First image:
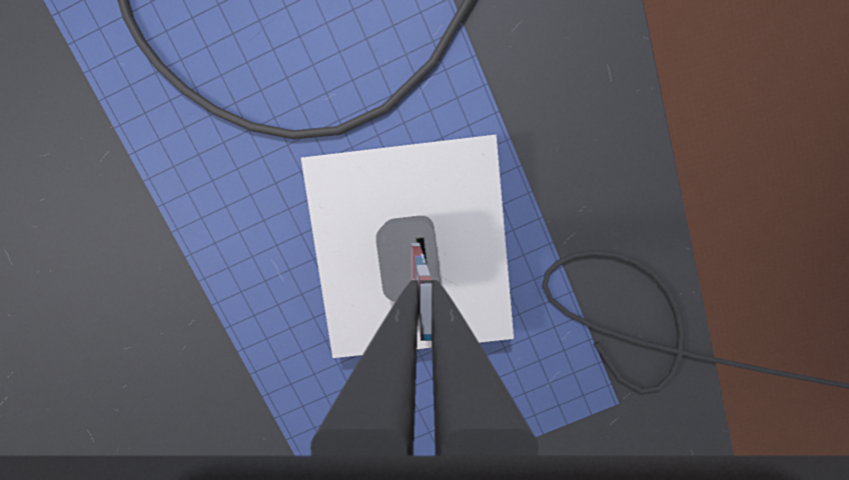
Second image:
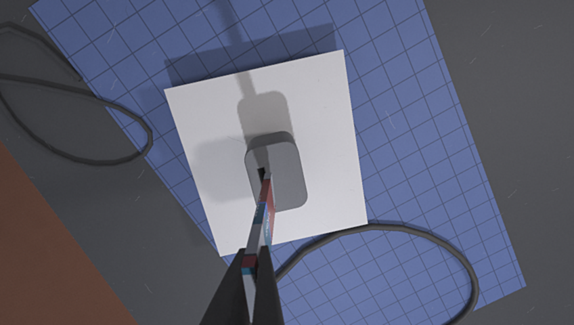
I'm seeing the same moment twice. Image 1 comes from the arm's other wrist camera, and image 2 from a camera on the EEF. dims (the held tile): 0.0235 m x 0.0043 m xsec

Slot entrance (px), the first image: x=422, y=257
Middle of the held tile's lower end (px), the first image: x=415, y=262
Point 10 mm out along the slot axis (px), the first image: x=422, y=260
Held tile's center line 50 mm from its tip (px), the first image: x=420, y=284
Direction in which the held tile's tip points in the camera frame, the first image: [-0.07, -0.15, 0.99]
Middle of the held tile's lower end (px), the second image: x=270, y=190
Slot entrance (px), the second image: x=264, y=184
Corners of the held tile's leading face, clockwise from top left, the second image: x=264, y=173, x=271, y=172, x=275, y=206, x=269, y=207
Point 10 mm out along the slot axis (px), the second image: x=264, y=190
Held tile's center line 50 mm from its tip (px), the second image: x=263, y=233
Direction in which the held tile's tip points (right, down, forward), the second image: [0.01, -0.30, 0.95]
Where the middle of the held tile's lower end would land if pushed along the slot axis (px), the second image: x=270, y=183
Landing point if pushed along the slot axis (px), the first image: x=416, y=258
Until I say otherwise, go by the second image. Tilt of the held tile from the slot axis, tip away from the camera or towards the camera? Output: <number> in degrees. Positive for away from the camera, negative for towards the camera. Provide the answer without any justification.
-1
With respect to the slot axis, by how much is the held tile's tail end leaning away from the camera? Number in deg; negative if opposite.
1
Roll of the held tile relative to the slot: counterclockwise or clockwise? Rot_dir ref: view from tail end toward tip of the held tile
Clockwise
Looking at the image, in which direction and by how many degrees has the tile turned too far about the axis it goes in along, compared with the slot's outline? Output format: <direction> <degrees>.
clockwise 7
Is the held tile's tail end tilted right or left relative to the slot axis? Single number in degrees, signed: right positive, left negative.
-4
